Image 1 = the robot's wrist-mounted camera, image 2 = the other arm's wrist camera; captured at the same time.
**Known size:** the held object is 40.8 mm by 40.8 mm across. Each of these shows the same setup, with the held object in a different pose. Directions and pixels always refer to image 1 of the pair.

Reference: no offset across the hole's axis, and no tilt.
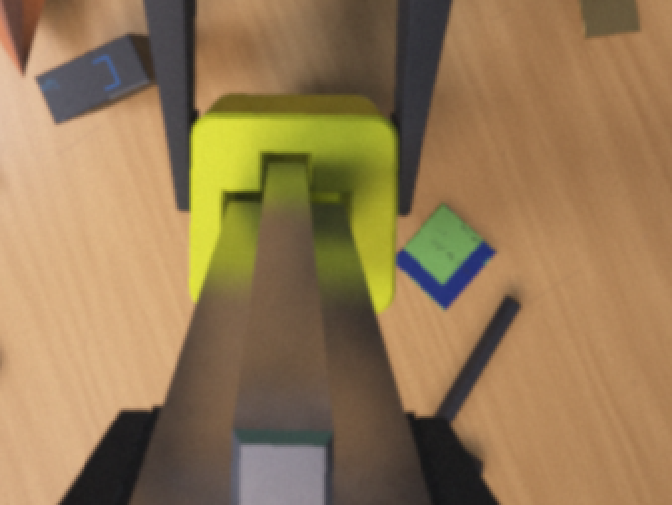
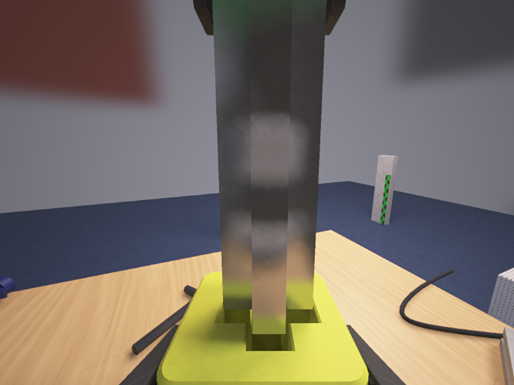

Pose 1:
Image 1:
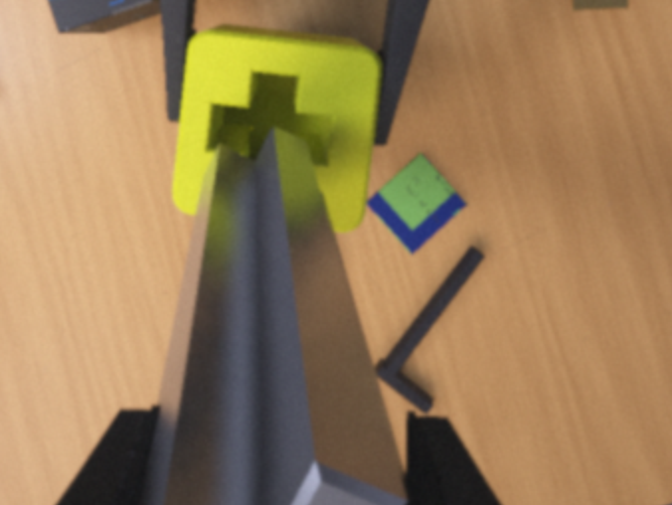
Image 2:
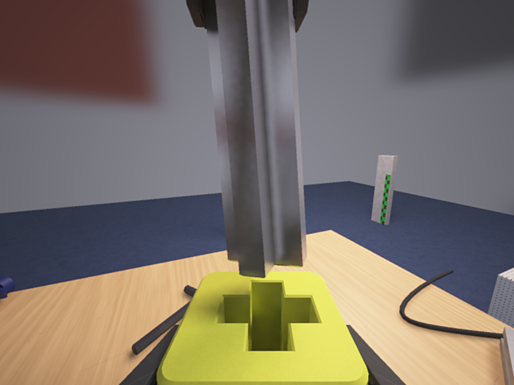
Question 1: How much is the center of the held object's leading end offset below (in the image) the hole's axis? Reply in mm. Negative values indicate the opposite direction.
13.8

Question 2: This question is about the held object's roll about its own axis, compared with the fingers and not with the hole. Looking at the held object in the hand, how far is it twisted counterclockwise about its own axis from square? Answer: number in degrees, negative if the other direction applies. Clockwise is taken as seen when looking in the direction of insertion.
-26
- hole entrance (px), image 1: (269, 133)
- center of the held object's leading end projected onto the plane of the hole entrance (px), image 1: (265, 170)

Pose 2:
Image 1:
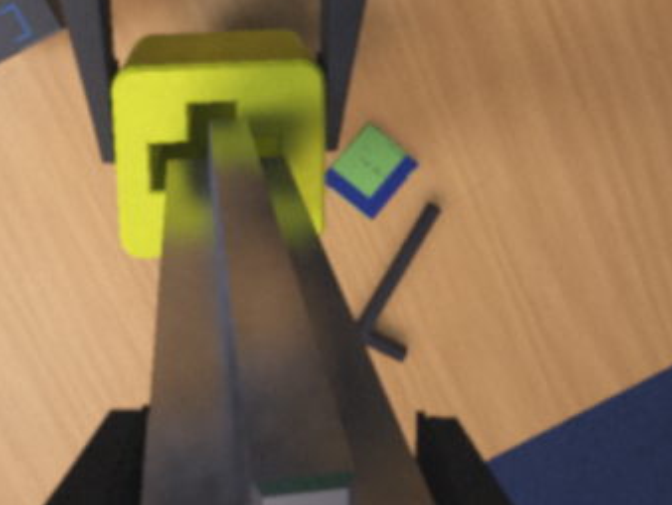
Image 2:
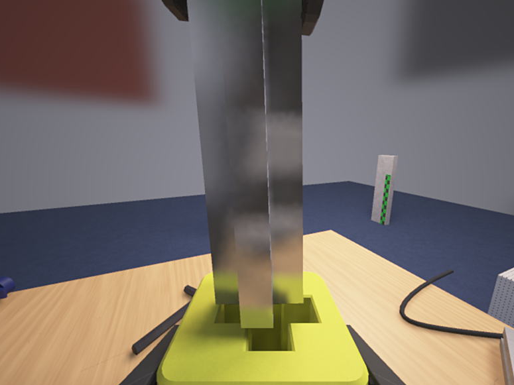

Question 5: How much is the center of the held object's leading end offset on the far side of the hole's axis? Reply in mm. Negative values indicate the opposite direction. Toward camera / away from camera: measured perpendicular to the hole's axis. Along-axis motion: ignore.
2.1

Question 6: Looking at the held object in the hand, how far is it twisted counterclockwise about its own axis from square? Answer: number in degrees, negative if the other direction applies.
0
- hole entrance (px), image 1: (215, 164)
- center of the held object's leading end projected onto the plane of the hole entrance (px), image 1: (226, 169)
